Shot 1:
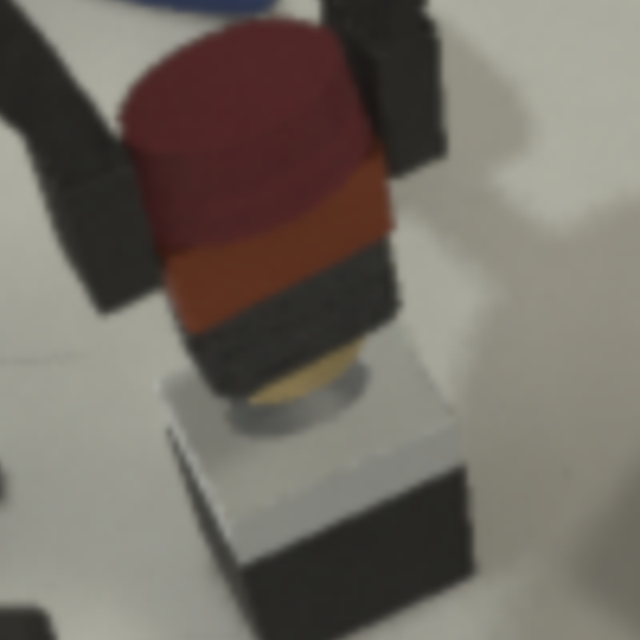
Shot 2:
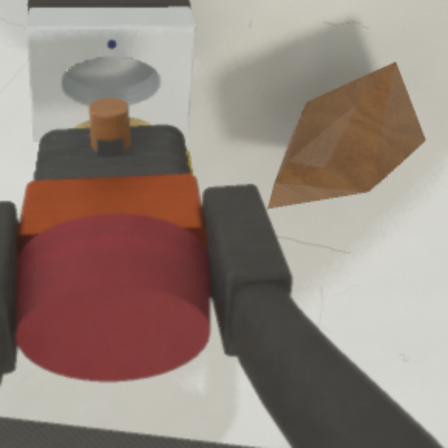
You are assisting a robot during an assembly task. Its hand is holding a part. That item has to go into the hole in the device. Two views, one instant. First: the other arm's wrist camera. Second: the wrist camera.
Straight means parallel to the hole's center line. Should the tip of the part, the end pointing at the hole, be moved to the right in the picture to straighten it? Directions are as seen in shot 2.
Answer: No
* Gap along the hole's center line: 13.6 mm
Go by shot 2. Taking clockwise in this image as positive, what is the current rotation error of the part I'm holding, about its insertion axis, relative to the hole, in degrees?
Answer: -3°
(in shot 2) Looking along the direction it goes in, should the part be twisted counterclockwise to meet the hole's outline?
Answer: No.
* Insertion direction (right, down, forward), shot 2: [-0.06, -0.50, 0.86]
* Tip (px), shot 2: [113, 136]
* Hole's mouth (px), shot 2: [111, 83]
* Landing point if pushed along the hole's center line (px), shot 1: [314, 421]
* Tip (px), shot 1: [302, 363]
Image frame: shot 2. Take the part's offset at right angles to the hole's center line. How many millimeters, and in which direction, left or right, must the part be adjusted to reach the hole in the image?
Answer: 0.7 mm, right
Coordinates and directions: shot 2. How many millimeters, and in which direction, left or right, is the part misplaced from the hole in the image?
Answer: 0.7 mm, left
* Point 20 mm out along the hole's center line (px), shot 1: [281, 305]
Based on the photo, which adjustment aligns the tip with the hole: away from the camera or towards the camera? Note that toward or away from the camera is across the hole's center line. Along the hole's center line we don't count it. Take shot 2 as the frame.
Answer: Towards
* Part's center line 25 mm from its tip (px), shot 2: [113, 212]
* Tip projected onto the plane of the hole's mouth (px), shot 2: [110, 105]
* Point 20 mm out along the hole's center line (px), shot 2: [115, 130]
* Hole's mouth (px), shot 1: [300, 393]
